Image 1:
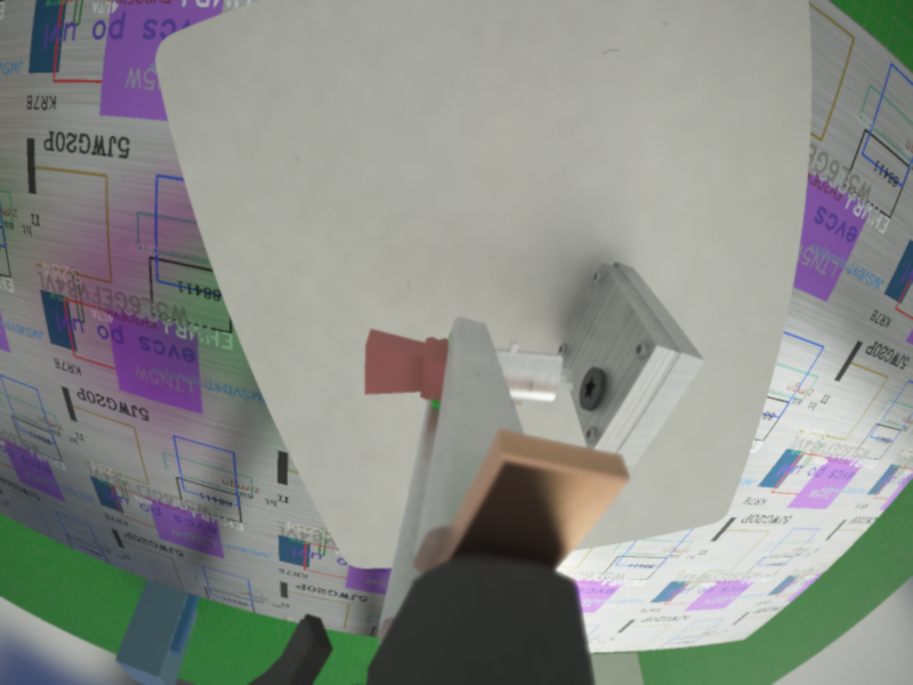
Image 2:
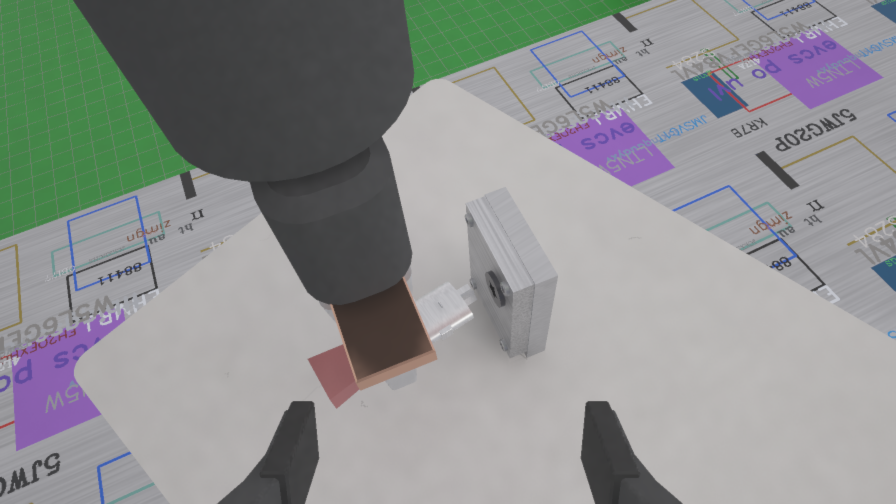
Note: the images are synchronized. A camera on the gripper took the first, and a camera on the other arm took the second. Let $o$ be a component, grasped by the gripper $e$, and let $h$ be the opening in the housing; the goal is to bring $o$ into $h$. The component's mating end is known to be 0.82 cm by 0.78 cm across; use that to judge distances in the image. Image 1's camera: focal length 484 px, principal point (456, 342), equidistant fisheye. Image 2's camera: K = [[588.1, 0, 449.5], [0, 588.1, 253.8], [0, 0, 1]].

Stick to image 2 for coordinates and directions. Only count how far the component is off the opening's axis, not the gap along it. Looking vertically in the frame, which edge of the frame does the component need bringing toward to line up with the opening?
The bottom edge

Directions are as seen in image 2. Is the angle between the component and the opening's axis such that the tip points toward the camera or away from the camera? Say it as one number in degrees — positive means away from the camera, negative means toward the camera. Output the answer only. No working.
5

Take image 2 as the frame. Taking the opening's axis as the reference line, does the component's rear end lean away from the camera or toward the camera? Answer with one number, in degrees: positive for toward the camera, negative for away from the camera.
5

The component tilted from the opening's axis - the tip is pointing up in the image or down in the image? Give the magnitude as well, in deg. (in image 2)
up, 10°

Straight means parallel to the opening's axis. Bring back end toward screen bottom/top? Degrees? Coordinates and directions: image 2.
Toward screen top, 10°

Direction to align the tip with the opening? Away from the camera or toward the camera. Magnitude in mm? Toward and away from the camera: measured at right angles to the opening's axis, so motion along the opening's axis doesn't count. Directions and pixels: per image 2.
0 mm
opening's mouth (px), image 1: (589, 388)
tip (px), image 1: (571, 381)
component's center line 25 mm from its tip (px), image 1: (504, 375)
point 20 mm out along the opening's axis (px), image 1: (541, 375)
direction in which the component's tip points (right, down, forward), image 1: [0.99, 0.10, 0.06]
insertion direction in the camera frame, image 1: [0.95, 0.25, 0.16]
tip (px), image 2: (472, 292)
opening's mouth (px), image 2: (492, 290)
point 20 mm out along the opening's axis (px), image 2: (450, 306)
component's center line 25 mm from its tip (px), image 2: (423, 321)
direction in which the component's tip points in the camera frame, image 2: [0.84, -0.49, 0.24]
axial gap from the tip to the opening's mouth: 9 mm
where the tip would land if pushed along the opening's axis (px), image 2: (491, 284)
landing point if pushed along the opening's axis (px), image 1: (592, 386)

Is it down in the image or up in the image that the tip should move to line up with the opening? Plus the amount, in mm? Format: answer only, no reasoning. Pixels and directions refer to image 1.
down, 1 mm

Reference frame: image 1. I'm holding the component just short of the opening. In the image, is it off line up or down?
up
